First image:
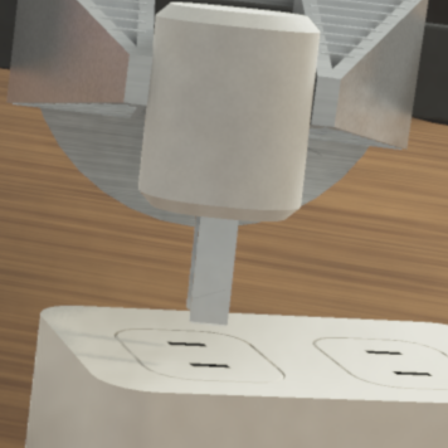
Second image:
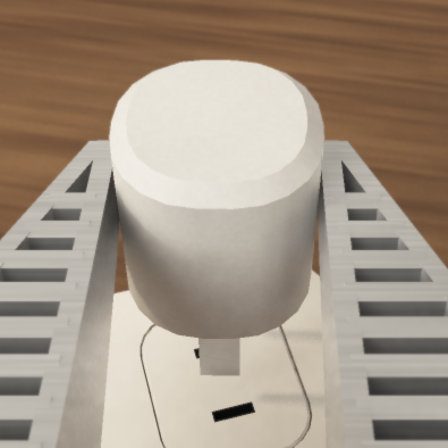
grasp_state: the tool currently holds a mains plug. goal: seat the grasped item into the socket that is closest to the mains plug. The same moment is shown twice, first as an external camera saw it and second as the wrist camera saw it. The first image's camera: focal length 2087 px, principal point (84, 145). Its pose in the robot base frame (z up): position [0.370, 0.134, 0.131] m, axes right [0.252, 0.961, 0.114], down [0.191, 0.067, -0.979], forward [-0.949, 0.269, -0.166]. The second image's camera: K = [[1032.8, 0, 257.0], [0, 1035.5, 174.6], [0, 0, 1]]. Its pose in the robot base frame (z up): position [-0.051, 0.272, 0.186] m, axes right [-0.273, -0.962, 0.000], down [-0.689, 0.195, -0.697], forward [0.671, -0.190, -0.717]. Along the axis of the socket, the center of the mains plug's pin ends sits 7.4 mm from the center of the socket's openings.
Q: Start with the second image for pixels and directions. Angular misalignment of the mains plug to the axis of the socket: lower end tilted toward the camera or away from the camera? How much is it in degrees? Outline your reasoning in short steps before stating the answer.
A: If it were straight, the mains plug would be seen about 35° from end-on
It's seen about 32° from end-on
Its top leans 35 - 32 = 3° toward the camera, so its lower end points away from the camera
Final answer: Away, 3°

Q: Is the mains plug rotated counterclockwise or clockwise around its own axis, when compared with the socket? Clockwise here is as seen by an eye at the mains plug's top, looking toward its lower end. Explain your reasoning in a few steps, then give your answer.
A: Across its lower end, its midline runs from (201, 338) to (240, 338)
Matched to the socket, that would run from (202, 342) to (239, 334)
So it's rolled about 16° clockwise
Final answer: Clockwise

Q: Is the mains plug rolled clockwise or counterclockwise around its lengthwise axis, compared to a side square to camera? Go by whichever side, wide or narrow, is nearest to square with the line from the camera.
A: Clockwise

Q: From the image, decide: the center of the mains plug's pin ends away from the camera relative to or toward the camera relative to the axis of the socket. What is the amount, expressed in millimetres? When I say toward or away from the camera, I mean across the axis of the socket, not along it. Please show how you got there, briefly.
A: The second image: lower end at (221, 338), socket at (223, 380)
The first image: lower end at (206, 317), socket at (198, 354)
Let g be the gap along the axis, d the offset away from the second image's camera, and s the offset to the right in the second image
s ≈ -0.1 mm
In the second image it looks 6.7 mm out along the axis: 0.55 g + 0.84 d = 6.7
In the first image it looks 6.4 mm out along the axis: 0.97 g - 0.25 d - 0.03 s = 6.4
Solving: g = 7.4 mm, d = 3.1 mm
Final answer: Away, 3.1 mm

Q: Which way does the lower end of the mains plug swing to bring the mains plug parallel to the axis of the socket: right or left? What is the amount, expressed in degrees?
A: Right, 1°

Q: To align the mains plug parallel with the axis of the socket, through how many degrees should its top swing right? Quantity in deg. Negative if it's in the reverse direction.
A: -1
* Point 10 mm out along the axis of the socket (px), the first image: (205, 298)
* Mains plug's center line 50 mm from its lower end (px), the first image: (237, 22)
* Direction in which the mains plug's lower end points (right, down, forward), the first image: [-0.10, 0.99, 0.11]
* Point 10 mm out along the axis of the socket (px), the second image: (222, 345)
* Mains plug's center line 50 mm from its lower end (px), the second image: (217, 129)
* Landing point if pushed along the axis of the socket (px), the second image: (222, 364)
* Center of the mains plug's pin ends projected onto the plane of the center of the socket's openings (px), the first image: (200, 359)
